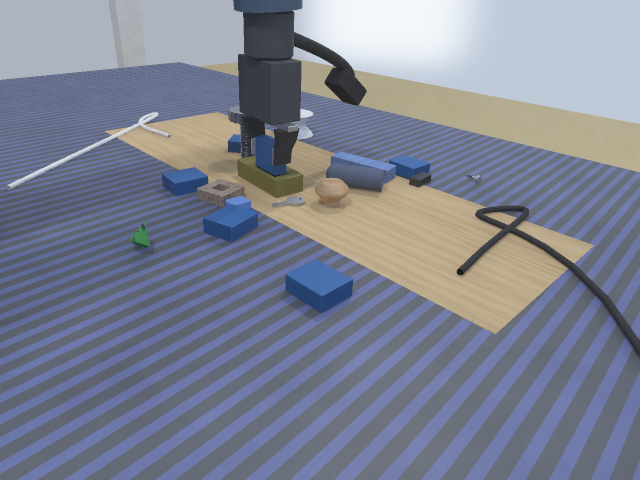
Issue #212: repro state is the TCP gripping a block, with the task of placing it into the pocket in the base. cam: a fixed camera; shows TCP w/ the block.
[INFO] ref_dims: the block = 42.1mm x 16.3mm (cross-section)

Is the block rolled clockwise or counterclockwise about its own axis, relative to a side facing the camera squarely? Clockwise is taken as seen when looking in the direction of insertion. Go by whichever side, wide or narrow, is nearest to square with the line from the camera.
counterclockwise
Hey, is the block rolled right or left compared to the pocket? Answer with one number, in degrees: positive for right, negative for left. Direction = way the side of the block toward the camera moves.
0
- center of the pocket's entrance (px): [270, 169]
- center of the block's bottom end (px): [271, 169]
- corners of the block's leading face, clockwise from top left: [256, 165], [266, 163], [285, 173], [275, 175]
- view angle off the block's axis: 70 degrees
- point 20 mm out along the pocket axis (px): [270, 153]
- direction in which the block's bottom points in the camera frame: [-0.05, 0.88, 0.48]
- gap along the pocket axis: 0.2 mm
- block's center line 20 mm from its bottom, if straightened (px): [270, 153]
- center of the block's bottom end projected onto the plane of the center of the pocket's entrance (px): [271, 169]
